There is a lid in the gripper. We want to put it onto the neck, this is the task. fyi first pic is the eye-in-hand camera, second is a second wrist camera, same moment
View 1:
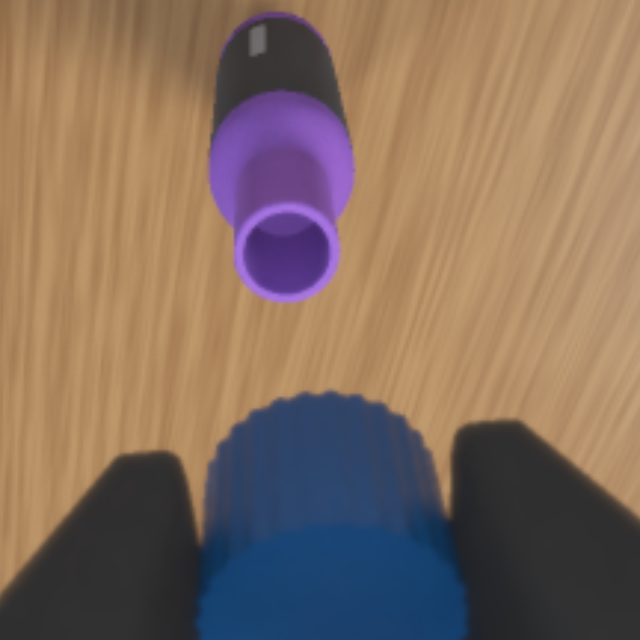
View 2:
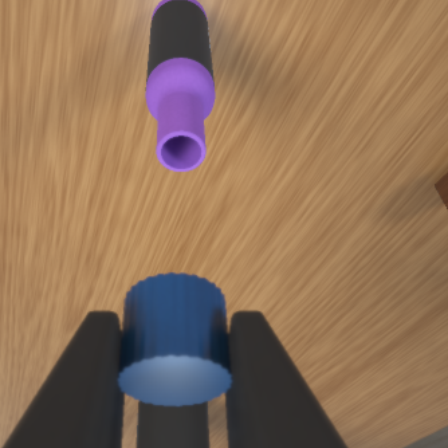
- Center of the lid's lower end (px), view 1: (320, 489)
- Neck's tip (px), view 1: (286, 254)
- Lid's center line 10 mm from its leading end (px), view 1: (328, 581)
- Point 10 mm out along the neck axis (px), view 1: (289, 297)
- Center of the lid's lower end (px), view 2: (175, 303)
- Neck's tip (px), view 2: (181, 152)
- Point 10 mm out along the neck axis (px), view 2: (181, 181)
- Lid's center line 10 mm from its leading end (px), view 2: (175, 357)
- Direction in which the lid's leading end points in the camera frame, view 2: [-0.01, -0.76, 0.64]
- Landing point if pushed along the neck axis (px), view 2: (175, 152)
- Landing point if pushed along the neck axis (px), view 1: (300, 253)
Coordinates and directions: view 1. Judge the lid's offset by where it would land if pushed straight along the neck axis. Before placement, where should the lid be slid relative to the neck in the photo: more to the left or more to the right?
It should be slid more to the left.
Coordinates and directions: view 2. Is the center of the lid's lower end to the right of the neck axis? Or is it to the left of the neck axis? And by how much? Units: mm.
1.4 mm left
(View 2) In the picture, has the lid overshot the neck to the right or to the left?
It has overshot to the left.
